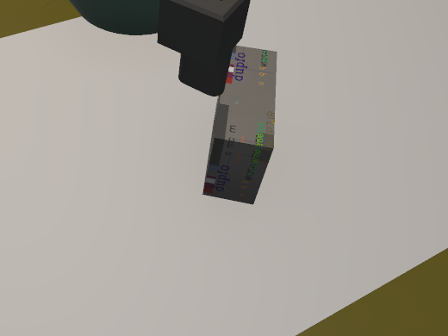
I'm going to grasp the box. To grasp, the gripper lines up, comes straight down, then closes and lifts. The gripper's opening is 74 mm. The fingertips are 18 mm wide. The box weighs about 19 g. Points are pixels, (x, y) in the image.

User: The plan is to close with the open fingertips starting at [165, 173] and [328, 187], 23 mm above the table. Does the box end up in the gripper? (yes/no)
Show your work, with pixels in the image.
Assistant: Way in: clear.
The fingers overlap it by 22 mm from their tips.
Width at the pads: 24 mm
Once gripped, the pads press on it about 5° from head-on.
Weight: about 19 g
Center of mass: [240, 122], 32 mm horizontally from the middle of where it's gripped
The pads can hold that.
Answer: yes
